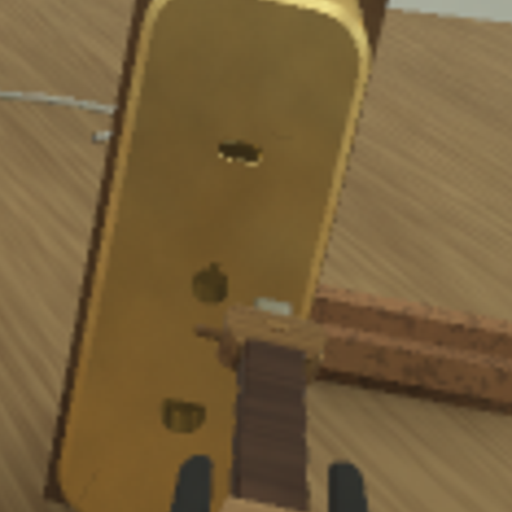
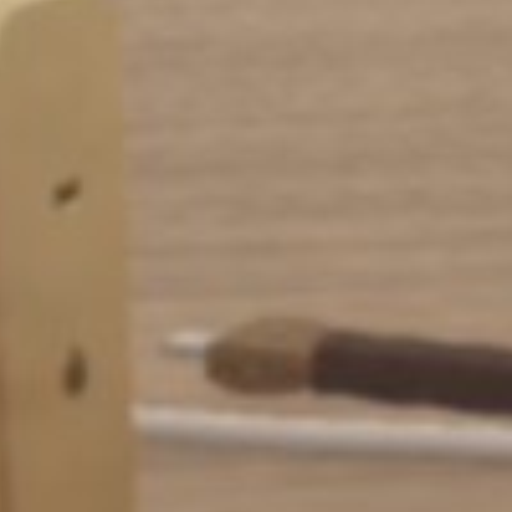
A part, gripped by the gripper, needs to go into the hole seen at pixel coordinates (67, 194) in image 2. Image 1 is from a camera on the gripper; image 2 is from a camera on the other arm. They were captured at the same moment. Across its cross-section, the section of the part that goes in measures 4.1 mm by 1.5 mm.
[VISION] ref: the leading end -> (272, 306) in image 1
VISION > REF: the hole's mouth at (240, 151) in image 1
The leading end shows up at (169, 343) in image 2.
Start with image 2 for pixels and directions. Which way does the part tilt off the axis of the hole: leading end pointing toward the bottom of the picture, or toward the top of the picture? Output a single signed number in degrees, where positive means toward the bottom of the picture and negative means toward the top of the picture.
0.0

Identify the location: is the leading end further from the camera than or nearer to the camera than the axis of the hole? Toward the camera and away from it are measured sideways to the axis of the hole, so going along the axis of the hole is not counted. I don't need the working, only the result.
Further

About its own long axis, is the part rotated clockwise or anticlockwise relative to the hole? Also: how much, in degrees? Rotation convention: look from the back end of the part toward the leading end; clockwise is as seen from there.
Hard to tell from this view: probably between 25.0° clockwise and 2.0° anticlockwise. A closer look or another angle would help.
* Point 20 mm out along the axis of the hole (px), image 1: (233, 211)
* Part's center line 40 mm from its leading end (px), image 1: (267, 491)
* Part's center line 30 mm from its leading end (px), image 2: (491, 381)
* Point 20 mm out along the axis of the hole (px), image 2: (281, 211)
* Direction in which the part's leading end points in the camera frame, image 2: [-0.86, -0.15, 0.49]
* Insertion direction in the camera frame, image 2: [-0.86, -0.15, 0.49]
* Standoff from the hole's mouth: 0.0059 m
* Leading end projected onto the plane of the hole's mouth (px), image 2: (111, 336)
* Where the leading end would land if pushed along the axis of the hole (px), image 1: (273, 285)
